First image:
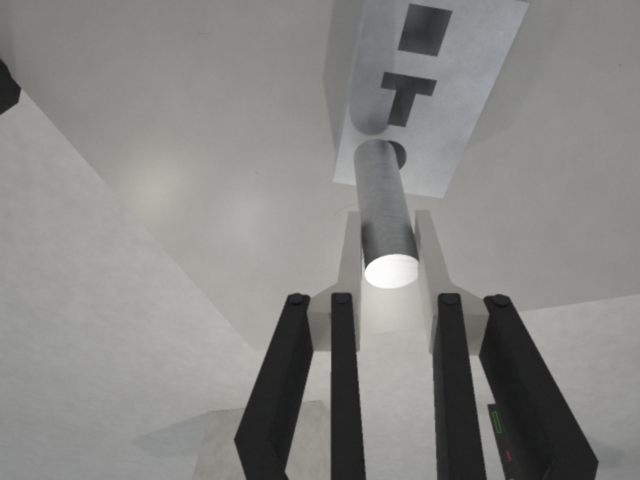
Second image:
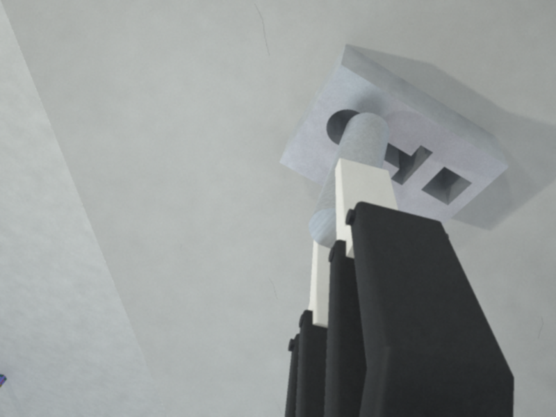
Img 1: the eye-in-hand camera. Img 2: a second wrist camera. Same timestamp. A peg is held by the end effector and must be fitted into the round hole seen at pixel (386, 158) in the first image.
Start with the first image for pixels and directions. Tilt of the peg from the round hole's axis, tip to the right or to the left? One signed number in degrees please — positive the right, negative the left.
-3
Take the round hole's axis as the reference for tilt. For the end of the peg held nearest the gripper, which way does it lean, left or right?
right
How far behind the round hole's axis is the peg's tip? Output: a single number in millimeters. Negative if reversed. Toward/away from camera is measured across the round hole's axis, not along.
-10.0
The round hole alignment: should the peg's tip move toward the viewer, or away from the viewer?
Away
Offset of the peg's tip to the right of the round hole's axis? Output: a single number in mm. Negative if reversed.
-6.9
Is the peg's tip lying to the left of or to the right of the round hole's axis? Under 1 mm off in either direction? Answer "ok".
Left
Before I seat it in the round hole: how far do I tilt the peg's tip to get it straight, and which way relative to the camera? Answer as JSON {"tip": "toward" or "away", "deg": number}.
{"tip": "away", "deg": 6}
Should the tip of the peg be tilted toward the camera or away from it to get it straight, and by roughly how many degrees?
Away from the camera, 6°
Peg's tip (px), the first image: [374, 156]
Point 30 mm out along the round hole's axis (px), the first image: [390, 188]
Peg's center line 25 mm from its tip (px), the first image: [379, 186]
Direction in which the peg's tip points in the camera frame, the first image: [-0.01, -0.75, 0.66]
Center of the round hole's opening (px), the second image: [346, 128]
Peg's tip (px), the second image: [367, 132]
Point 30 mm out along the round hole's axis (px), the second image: [342, 155]
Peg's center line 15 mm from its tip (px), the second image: [362, 147]
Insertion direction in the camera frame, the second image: [0.20, -0.61, 0.77]
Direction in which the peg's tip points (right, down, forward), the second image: [0.30, -0.62, 0.72]
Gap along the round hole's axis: 13.2 mm
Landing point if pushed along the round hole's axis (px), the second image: [367, 121]
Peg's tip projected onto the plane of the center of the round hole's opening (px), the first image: [373, 144]
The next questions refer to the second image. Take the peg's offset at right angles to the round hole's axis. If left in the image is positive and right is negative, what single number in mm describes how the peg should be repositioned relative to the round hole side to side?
+11.0 mm
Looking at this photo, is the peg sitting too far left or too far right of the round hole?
It's sitting too far right.
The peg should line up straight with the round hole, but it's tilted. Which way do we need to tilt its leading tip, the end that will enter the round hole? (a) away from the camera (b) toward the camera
a
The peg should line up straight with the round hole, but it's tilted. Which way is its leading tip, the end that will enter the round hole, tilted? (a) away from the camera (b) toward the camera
b
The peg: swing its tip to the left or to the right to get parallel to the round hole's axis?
Left
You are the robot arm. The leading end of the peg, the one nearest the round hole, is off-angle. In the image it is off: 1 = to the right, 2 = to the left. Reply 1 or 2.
1
